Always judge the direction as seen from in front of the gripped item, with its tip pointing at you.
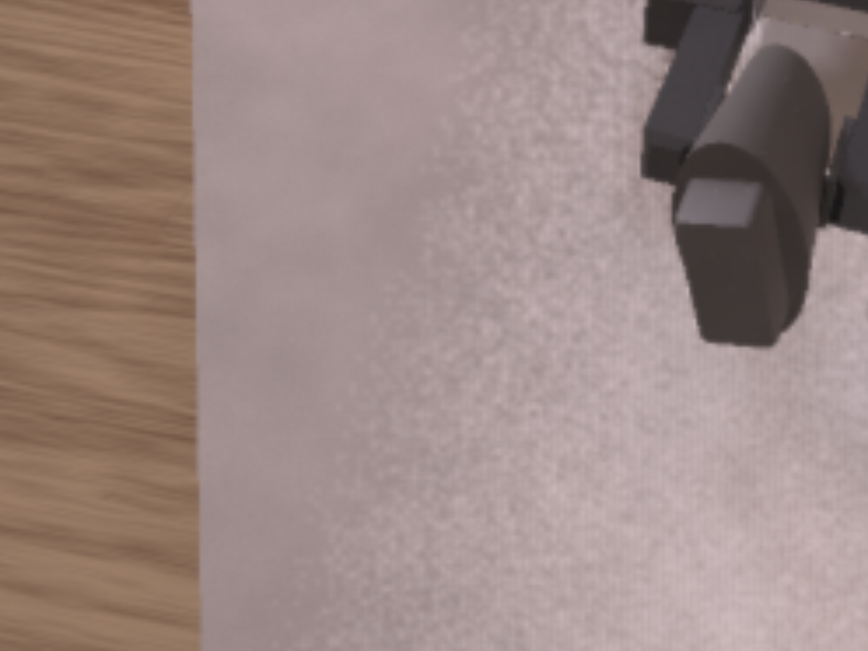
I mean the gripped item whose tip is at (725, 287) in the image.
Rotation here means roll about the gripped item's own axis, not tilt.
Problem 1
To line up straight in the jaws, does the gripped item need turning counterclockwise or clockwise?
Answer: Clockwise
